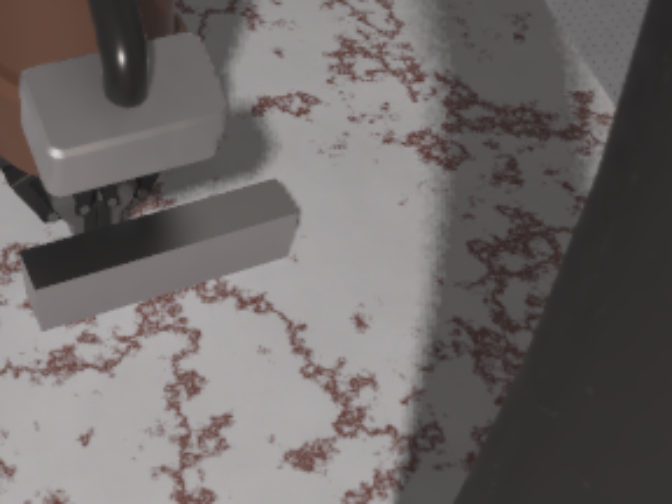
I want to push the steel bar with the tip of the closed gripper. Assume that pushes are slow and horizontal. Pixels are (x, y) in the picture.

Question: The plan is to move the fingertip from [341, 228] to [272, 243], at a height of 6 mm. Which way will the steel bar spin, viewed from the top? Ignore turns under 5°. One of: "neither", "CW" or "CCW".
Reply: neither

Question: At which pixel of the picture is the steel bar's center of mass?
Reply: [160, 254]
